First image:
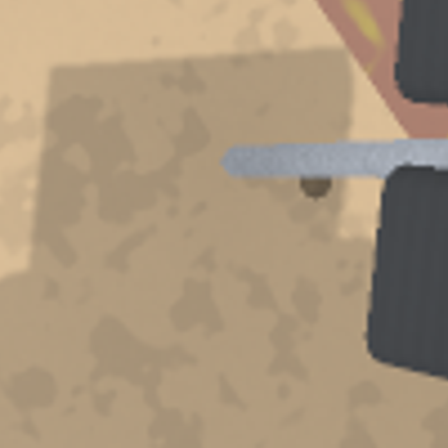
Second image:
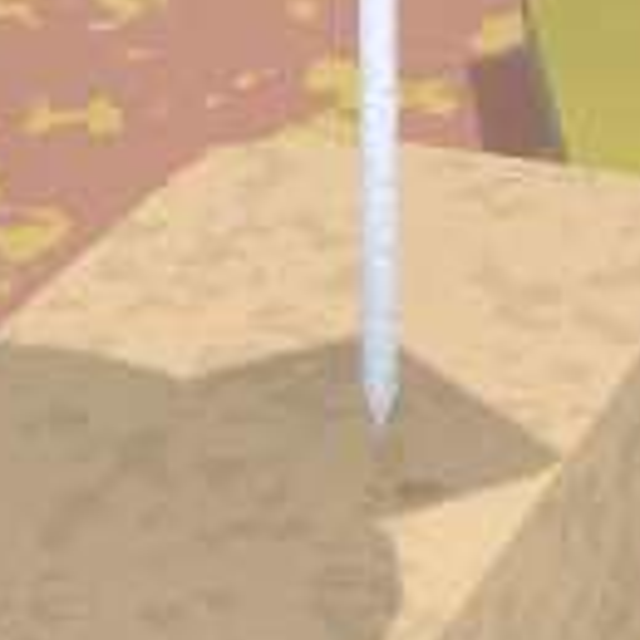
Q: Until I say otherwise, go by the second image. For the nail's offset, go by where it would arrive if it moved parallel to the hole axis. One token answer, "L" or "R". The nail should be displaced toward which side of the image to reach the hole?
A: R

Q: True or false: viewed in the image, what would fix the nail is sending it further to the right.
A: True

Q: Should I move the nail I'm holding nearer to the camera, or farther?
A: I should move it nearer.

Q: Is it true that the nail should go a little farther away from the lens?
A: No

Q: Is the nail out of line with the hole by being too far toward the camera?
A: No

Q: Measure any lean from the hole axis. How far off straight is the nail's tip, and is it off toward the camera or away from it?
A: 2°, toward the camera

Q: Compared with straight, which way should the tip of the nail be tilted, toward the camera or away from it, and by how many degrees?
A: Away from the camera, 2°

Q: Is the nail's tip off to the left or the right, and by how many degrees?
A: The left, 3°

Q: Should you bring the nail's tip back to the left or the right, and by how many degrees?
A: The right, 3°

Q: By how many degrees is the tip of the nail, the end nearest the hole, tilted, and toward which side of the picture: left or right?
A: 3° to the left
